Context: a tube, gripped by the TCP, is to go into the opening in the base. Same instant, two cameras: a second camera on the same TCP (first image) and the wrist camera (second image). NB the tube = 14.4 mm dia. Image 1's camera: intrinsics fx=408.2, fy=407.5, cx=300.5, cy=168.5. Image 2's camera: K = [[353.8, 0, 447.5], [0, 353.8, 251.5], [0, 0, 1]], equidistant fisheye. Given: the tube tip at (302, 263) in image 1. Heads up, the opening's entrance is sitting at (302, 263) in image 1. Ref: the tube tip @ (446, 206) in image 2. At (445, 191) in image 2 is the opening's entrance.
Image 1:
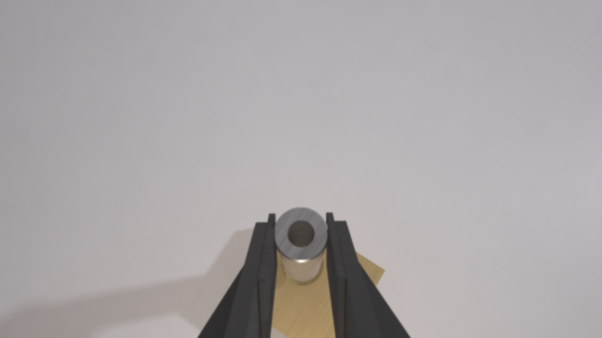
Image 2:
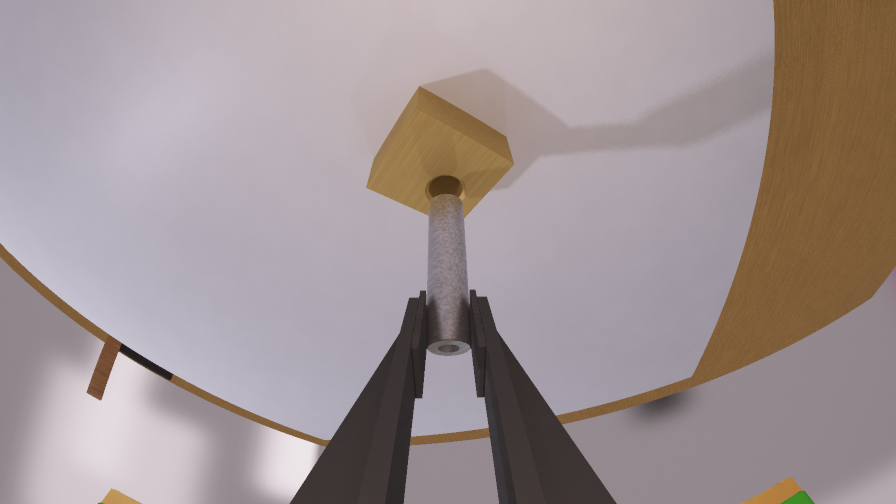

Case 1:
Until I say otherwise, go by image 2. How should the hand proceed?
Tilt the tube's tail end 5 degrees to the near side, pivoting on its tip. Then guide it straight in.
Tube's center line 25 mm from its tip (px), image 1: (301, 254)
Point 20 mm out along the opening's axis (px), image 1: (302, 261)
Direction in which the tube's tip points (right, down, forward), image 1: [0.01, 0.34, 0.94]
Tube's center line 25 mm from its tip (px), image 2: (447, 254)
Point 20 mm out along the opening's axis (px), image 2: (446, 222)
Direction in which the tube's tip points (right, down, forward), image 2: [-0.02, -0.80, 0.60]
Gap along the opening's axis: 10.4 mm
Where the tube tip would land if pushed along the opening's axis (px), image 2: (445, 190)
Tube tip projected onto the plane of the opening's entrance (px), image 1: (302, 264)
